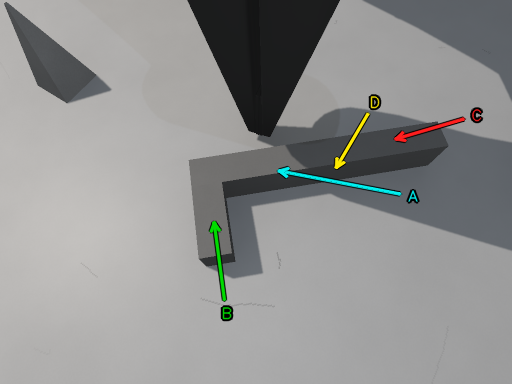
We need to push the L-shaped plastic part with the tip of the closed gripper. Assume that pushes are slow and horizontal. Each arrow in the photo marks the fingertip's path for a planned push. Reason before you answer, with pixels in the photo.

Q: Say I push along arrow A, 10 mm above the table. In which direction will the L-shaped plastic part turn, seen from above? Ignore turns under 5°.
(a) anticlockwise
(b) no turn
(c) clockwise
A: Center of mass: (295, 175)
Path: (399, 193) to (279, 170)
Looking along the push, its line passes 2 mm right of the center of mass.
The fingertip meets that side 68° from head-on, so it slides along it, and the force ends up right of the center of mass.
That turns it counterclockwise.
Answer: a
